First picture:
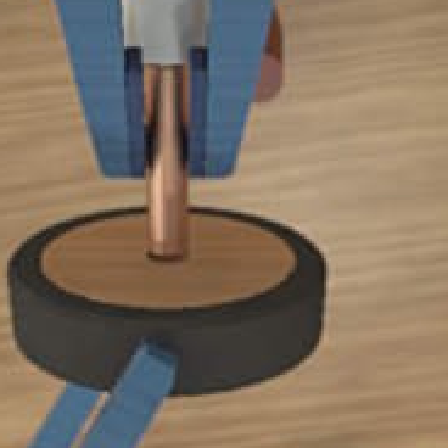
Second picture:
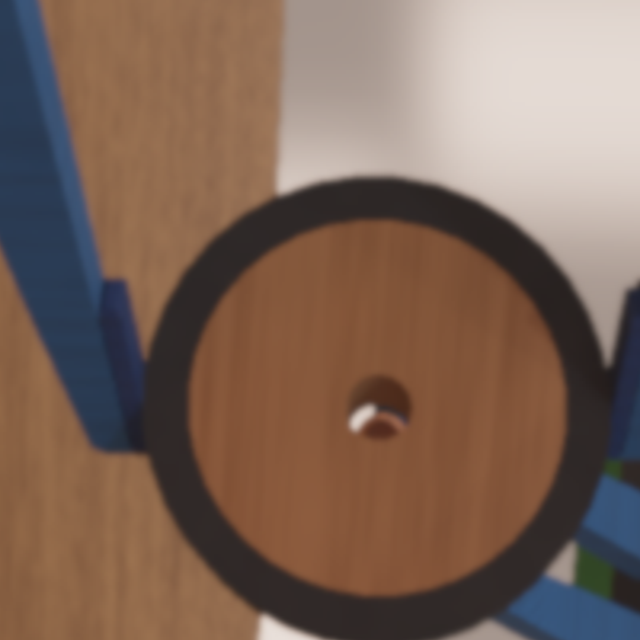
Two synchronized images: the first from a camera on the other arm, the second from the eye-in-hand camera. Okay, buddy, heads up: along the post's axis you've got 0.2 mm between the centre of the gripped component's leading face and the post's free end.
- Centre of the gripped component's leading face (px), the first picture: (168, 254)
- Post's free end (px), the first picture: (168, 254)
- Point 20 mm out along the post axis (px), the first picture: (170, 385)
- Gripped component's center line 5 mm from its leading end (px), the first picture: (168, 289)
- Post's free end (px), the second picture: (381, 437)
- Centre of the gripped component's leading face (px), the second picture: (379, 435)
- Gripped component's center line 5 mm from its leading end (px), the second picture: (379, 421)
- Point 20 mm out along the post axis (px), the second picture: (382, 372)
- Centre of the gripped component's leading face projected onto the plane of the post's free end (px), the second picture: (379, 436)
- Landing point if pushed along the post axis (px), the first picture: (168, 253)
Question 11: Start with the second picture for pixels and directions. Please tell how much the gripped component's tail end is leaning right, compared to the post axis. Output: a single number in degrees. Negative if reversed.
-0.1
